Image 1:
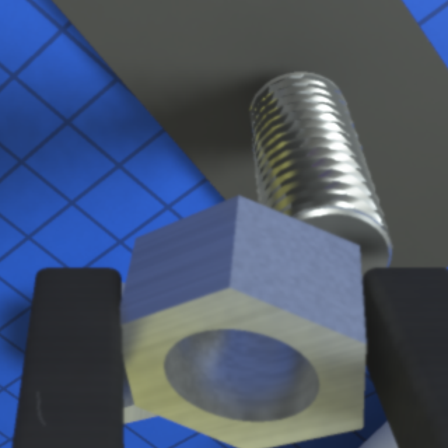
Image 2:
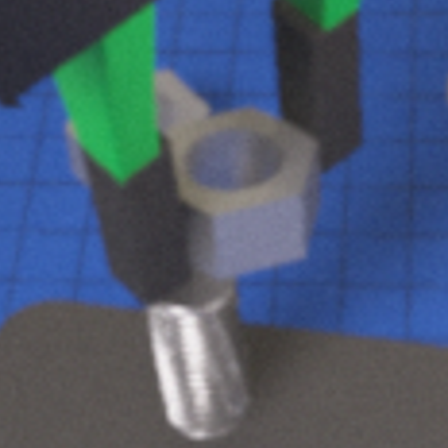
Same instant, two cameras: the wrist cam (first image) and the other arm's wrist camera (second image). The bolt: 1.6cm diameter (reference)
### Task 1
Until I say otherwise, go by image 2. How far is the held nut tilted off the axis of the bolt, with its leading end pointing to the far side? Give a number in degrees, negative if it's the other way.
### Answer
-9.0
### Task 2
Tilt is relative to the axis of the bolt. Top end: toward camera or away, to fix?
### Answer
toward
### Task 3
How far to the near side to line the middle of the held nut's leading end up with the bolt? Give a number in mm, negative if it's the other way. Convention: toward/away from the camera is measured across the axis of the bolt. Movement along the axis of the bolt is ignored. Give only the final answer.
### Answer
5.6
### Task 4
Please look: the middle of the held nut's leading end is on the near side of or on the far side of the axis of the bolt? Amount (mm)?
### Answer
5.6 mm to the far side
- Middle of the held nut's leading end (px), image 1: (247, 282)
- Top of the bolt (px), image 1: (328, 258)
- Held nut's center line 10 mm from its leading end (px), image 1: (241, 350)
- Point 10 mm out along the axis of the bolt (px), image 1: (341, 316)
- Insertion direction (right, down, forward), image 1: [0.13, -0.52, 0.85]
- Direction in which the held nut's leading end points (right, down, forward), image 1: [0.23, -0.61, 0.76]
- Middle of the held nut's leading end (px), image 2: (238, 223)
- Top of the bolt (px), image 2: (190, 277)
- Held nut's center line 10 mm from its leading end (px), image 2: (234, 176)
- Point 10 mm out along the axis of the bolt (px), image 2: (185, 238)
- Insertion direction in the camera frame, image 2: [0.03, 0.62, 0.78]
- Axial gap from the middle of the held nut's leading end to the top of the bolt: 5.8 mm
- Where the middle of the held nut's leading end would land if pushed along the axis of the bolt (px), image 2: (240, 245)
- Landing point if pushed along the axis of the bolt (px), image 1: (244, 250)
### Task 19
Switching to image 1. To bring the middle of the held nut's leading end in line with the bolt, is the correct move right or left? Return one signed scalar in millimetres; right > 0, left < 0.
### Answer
10.2
